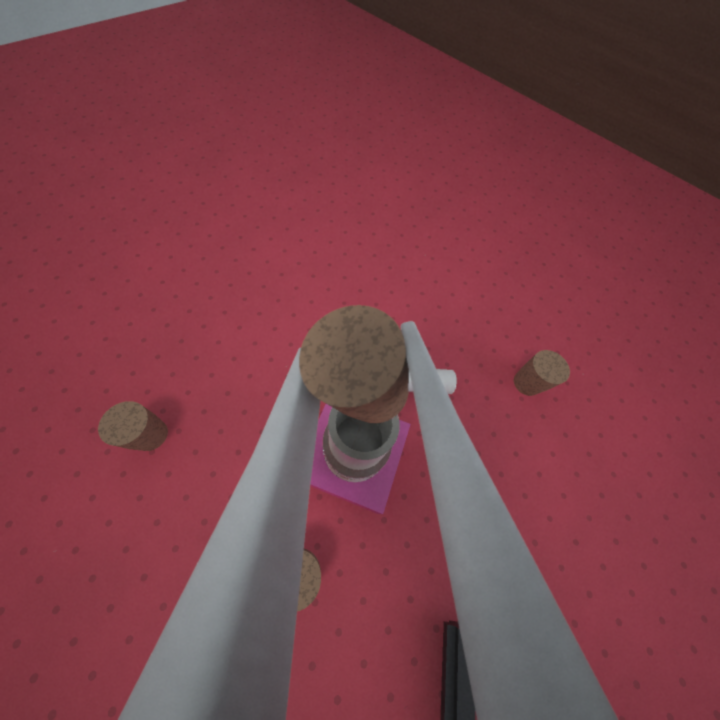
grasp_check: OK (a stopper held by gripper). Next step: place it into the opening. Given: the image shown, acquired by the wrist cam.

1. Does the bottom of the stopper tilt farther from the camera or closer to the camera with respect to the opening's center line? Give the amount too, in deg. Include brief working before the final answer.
Bottom at (375, 390)
30 mm back along its center line: (354, 358)
If it were straight, that would be at (390, 351)
The difference has a component of 16.2 px closer to the camera
At about 3.4 px/mm, that's 16.2 / 3.4 = 4.8 mm
Its rear end leans asin(4.8 / 30) = 9° that way, so its bottom points farther from the camera
Answer: 9 degrees farther
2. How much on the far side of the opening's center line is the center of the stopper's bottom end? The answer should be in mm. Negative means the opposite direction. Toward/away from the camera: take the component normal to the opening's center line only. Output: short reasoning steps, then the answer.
Bottom at (375, 390), opening at (364, 422)
Gap along the axis ≈ 41.9 mm
Pushed straight in, it lands at (364, 422)
Its miss has a component of 1.0 px farther from the camera
Scale that way ≈ 2.11 px/mm
Offset = 1.0 / 2.11 = 0.5 mm
Answer: 0.5
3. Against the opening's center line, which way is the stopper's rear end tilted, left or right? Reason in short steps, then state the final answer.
Bottom at (375, 390)
30 mm back along its center line: (354, 358)
If it were straight, that would be at (390, 351)
The difference has a component of 31.2 px left
At about 3.81 px/mm, that's 31.2 / 3.81 = 8.2 mm
Its rear end leans asin(8.2 / 30) = 16° that way, so its bottom points right
Answer: left
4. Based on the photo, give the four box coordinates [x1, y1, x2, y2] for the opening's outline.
[335, 395, 392, 452]
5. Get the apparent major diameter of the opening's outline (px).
57
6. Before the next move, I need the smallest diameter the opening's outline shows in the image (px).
55
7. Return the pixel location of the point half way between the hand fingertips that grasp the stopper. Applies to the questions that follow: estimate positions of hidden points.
(360, 350)
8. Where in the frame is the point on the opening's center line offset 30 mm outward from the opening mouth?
(371, 402)
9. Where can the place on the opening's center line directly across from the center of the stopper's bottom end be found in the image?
(375, 392)
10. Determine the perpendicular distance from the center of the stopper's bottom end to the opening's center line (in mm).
0.5
